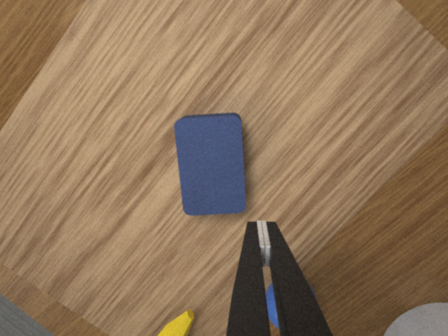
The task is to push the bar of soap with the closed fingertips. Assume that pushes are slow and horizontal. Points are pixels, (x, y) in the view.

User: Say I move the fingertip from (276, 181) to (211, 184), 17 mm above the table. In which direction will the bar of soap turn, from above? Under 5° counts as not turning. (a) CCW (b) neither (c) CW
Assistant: c

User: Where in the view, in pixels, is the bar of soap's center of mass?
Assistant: (212, 163)
